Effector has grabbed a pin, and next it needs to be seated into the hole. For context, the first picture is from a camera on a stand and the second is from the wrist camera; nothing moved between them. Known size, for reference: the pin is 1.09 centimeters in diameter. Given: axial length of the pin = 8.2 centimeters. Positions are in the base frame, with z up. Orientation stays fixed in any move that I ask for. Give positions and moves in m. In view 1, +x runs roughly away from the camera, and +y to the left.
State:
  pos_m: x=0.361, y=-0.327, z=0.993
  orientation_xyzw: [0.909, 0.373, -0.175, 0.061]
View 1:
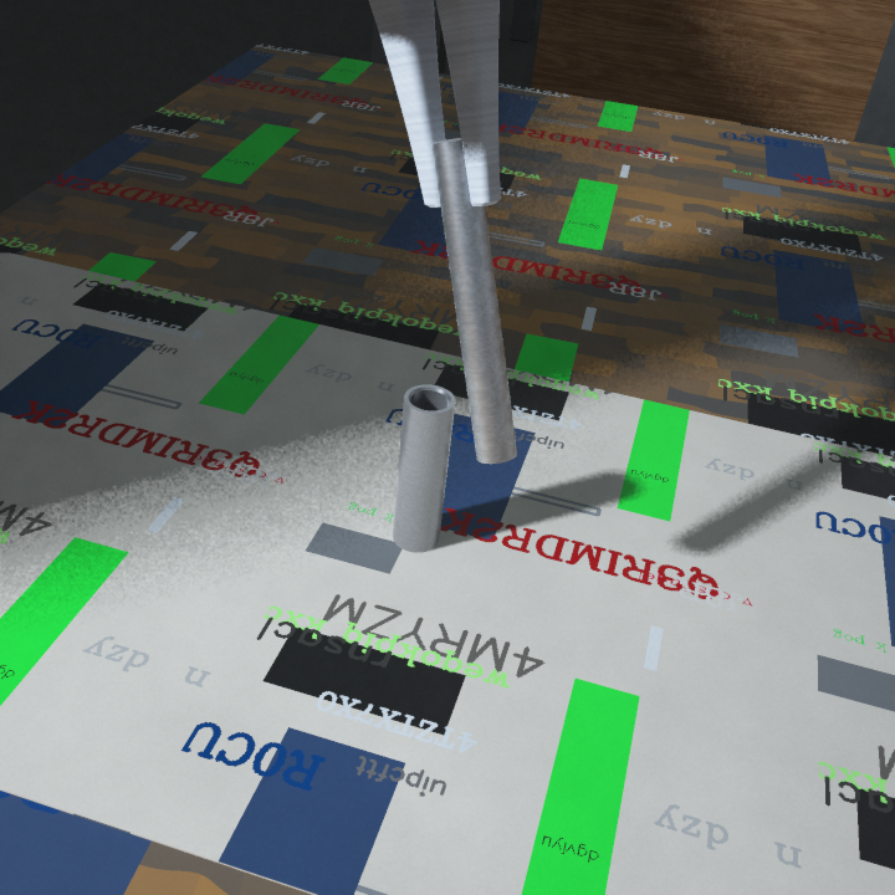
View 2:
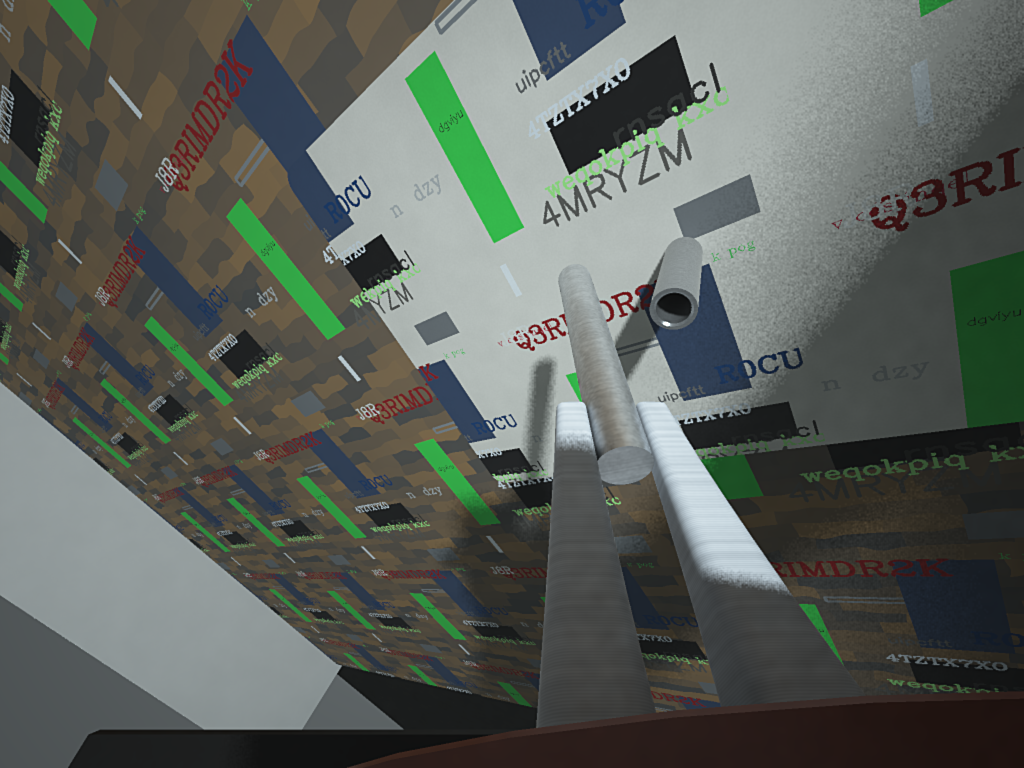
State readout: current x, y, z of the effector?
x=0.361, y=-0.327, z=0.993
